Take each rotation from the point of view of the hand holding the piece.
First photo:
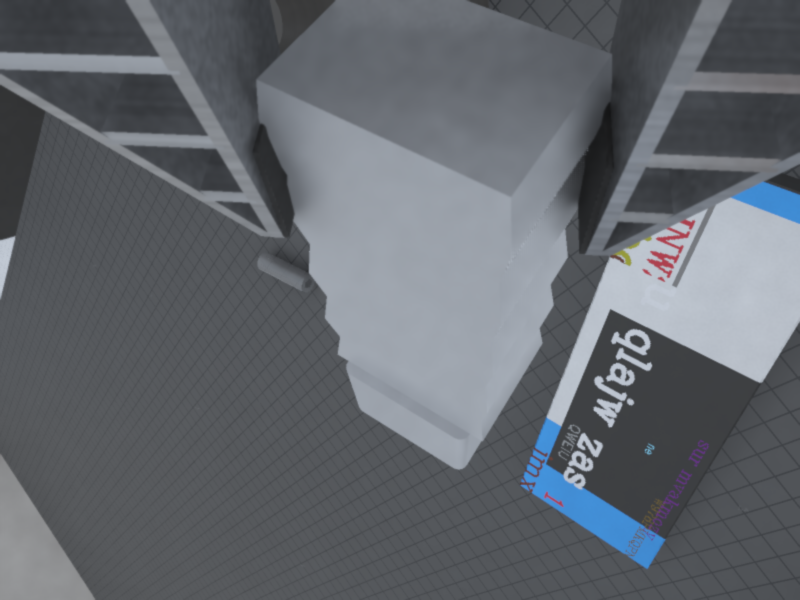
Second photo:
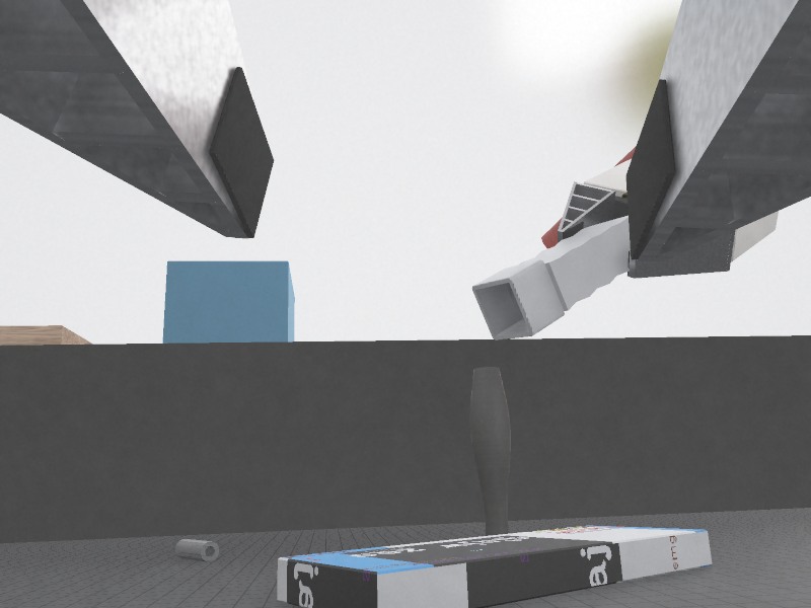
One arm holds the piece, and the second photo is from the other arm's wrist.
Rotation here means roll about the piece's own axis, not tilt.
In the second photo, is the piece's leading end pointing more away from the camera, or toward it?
toward
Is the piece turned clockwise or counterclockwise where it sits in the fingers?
clockwise
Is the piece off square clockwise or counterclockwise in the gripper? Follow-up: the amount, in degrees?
clockwise, 27°
